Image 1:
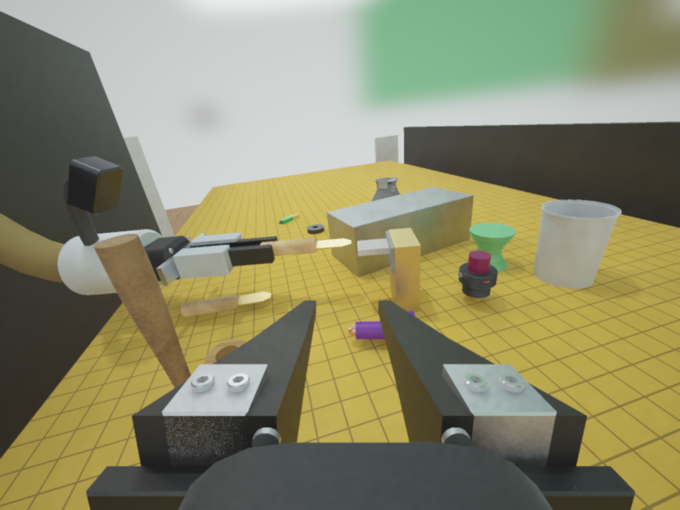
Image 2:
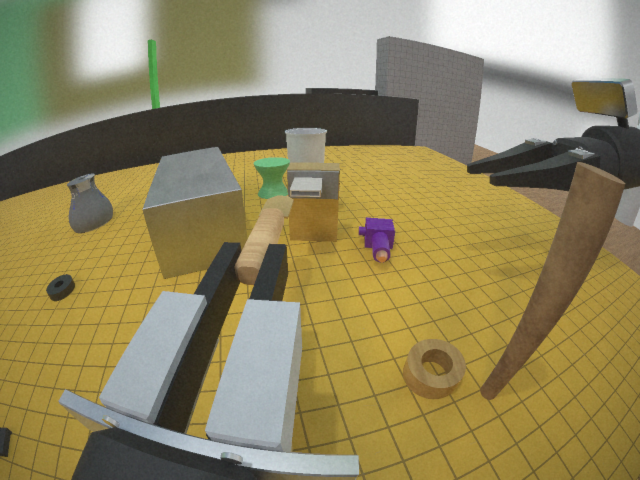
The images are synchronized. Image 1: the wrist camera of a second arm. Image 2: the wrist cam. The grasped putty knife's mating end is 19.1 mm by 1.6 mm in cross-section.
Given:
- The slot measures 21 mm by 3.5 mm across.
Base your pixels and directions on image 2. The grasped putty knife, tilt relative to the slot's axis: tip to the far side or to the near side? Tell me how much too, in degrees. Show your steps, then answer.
Tip at (282, 196)
50 mm back along its center line: (268, 228)
If it were straight, that would be at (268, 228)
The difference has a component of 0.0 px to the far side
At about 1.46 px/mm, that's 0.0 / 1.46 = 0.0 mm
Its rear end leans asin(0.0 / 50) = 0° that way
So: 0 deg
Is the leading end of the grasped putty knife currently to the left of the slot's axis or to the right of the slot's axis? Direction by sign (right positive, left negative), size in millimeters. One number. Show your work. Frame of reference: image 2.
Tip at (282, 196), slot at (305, 193)
Gap along the axis ≈ 6.4 mm
Pushed straight in, it lands at (283, 193)
Its miss has a component of 20.6 px left
Scale that way ≈ 1.31 px/mm
Offset = 20.6 / 1.31 = 15.7 mm
So: -15.7
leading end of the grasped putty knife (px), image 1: (351, 242)
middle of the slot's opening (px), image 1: (357, 248)
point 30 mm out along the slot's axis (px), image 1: (327, 250)
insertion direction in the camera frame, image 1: [0.99, -0.08, -0.07]
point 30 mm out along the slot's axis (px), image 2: (301, 209)
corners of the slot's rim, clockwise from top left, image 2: (291, 191), (319, 191), (319, 195), (291, 195)
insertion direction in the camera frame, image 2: [0.05, -0.51, 0.86]
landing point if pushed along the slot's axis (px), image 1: (357, 241)
